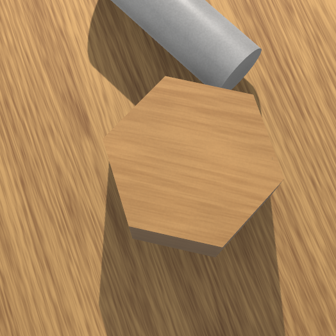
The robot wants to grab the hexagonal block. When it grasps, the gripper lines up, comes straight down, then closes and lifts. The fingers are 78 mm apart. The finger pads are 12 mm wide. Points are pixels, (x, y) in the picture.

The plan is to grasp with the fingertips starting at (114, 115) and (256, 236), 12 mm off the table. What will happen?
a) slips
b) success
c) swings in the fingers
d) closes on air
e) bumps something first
b
